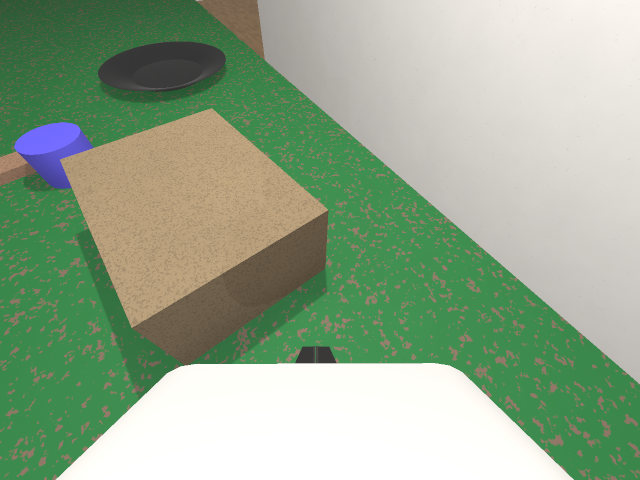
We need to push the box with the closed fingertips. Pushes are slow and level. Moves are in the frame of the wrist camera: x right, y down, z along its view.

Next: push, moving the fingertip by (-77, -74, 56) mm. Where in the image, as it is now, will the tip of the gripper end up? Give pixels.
(204, 215)

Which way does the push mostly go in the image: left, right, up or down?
up

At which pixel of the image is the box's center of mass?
(200, 217)

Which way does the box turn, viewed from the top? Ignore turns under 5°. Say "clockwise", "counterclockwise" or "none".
none

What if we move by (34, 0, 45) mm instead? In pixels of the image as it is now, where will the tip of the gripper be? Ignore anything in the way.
(368, 328)

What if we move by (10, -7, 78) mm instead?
(330, 305)

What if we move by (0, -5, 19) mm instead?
(315, 333)

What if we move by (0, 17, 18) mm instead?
(316, 373)
